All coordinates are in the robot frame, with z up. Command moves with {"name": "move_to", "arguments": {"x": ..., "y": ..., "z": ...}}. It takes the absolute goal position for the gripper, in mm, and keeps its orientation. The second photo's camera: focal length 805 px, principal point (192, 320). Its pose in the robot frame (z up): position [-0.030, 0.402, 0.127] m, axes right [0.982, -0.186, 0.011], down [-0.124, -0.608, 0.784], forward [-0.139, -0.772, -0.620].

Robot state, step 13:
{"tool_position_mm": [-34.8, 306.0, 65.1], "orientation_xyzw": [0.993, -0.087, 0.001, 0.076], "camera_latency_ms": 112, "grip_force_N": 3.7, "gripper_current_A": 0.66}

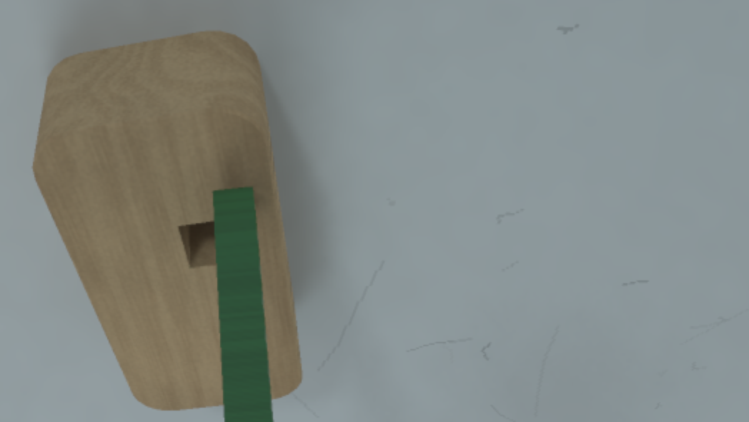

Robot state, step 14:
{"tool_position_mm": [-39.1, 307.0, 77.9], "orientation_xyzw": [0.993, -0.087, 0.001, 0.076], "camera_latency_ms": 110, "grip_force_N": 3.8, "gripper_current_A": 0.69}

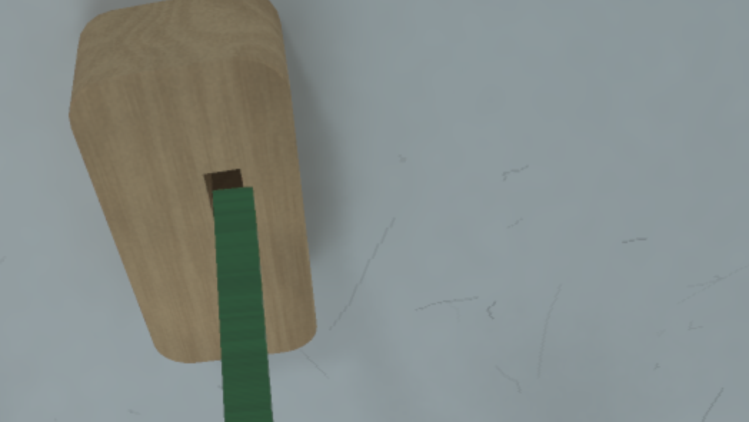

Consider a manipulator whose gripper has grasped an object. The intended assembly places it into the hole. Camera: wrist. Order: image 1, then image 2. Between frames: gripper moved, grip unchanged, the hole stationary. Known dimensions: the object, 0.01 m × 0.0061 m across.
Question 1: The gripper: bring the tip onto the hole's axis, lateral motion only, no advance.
{"name": "move_to", "arguments": {"x": -41.7, "y": 295.9, "z": 77.9}}
